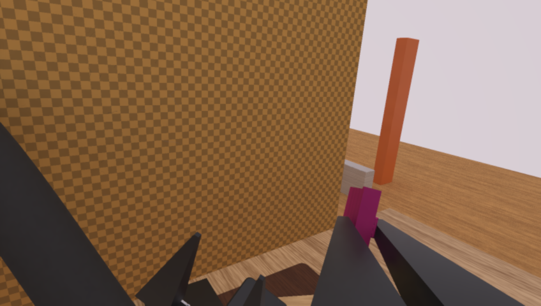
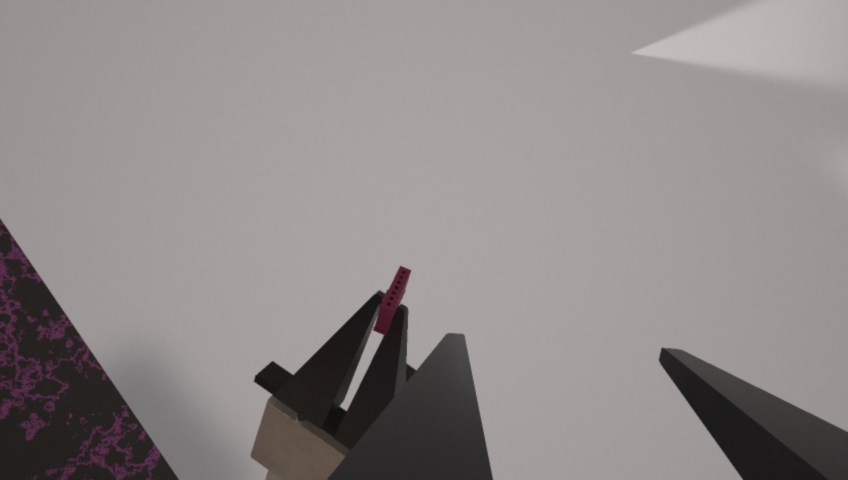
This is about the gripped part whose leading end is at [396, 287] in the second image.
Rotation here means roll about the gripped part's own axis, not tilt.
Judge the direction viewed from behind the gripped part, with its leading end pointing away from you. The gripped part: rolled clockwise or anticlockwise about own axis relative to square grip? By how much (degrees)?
clockwise, 10.8°
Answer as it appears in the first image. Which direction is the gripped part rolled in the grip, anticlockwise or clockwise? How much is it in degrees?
clockwise, 10.8°
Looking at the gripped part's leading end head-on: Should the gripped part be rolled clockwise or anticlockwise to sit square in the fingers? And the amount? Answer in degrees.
clockwise, 10.8°
